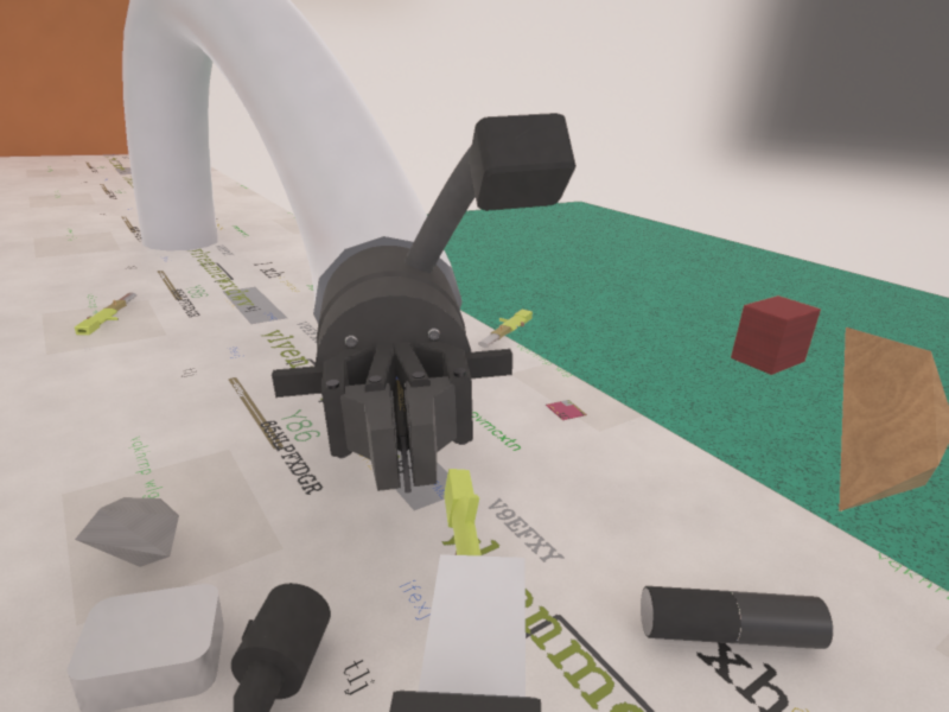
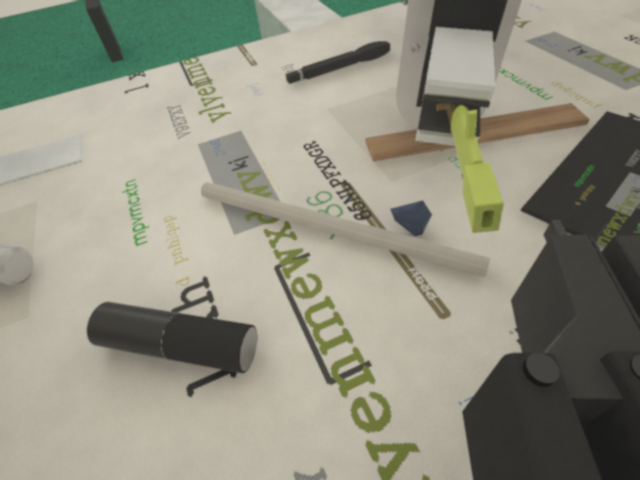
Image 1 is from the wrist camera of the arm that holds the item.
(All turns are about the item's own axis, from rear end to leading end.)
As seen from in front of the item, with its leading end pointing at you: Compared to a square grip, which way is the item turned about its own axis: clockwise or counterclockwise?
Counterclockwise
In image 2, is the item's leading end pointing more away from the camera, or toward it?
Toward
